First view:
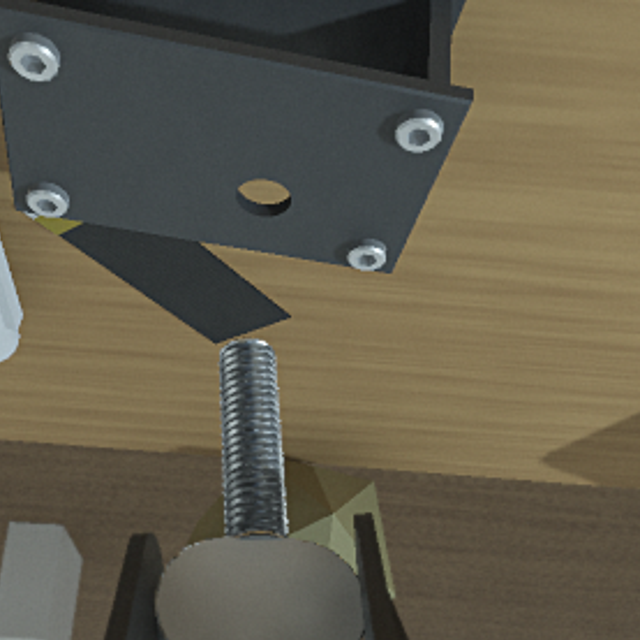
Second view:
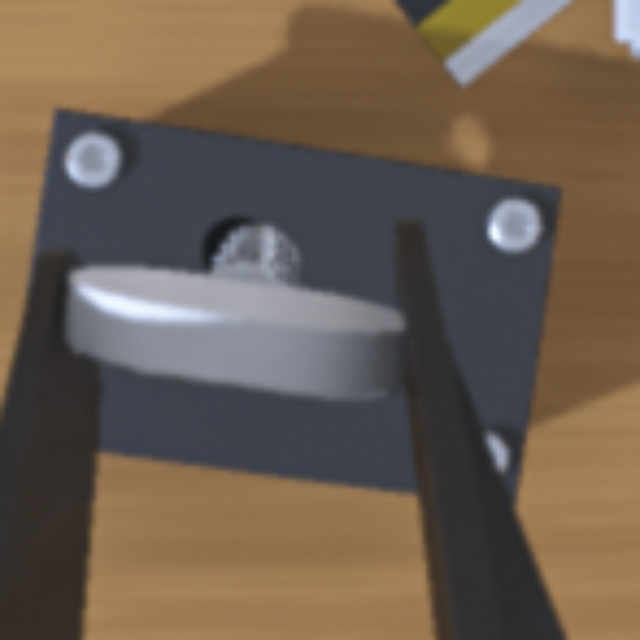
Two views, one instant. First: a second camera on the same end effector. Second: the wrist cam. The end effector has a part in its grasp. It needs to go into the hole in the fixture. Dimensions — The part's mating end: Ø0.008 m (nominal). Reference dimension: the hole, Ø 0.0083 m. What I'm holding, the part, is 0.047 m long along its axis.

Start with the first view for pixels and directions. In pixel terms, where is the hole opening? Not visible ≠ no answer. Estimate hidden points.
(263, 198)
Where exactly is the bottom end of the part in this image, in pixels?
(246, 354)
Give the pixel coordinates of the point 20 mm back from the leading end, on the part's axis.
(253, 479)
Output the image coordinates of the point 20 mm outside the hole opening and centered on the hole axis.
(252, 315)
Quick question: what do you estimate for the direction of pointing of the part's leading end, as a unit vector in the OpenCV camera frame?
[-0.06, -0.89, 0.45]
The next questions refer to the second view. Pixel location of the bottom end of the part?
(259, 264)
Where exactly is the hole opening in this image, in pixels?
(237, 251)
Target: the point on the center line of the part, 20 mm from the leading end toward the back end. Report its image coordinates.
(249, 294)
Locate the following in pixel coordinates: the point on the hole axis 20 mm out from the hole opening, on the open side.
(252, 247)
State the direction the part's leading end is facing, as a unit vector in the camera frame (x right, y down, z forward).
[0.02, -0.13, 0.99]
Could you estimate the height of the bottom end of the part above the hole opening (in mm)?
27.4
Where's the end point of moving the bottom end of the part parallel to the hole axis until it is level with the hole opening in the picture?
(237, 268)
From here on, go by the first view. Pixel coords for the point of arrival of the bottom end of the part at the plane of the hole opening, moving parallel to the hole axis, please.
(263, 189)
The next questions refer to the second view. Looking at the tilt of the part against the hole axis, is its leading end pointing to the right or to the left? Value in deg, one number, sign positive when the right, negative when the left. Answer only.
8
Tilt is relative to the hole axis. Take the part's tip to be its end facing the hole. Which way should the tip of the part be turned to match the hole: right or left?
Left
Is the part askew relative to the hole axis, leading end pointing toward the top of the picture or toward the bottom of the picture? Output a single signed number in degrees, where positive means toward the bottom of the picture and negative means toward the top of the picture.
-8
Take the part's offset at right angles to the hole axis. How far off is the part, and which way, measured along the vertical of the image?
1.9 mm toward the bottom
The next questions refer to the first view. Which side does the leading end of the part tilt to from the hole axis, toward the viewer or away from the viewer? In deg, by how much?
9° away
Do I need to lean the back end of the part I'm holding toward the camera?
No.
